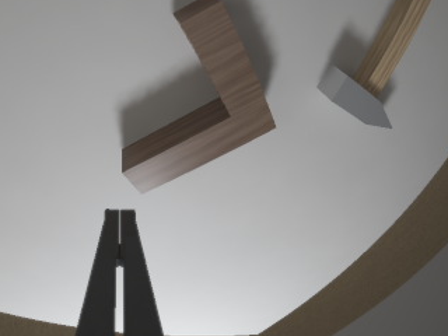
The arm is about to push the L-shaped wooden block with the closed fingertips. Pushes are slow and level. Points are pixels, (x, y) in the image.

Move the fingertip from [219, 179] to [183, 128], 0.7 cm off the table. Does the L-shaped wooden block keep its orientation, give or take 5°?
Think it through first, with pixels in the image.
In the image, it goes mostly up.
The center of mass is at [205, 108]. Projected to the push's height, it's at [202, 103].
The push's line passes left of the center of mass.
Pushing up, left of the center of mass, turns it clockwise.
Answer: No.
